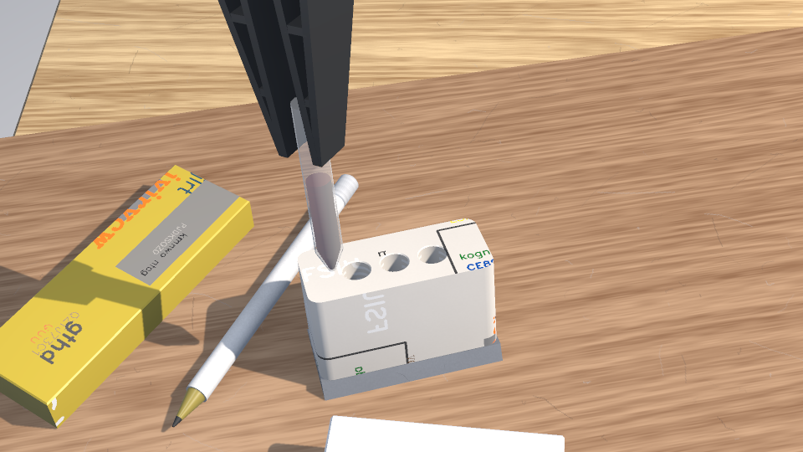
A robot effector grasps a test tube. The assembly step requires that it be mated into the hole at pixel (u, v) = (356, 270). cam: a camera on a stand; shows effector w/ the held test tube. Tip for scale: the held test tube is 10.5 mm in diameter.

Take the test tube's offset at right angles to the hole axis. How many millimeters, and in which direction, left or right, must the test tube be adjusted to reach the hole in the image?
8.9 mm, right
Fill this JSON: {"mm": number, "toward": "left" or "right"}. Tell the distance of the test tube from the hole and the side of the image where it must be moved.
{"mm": 8.9, "toward": "right"}
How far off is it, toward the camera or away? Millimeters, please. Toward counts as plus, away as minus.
+13.0 mm
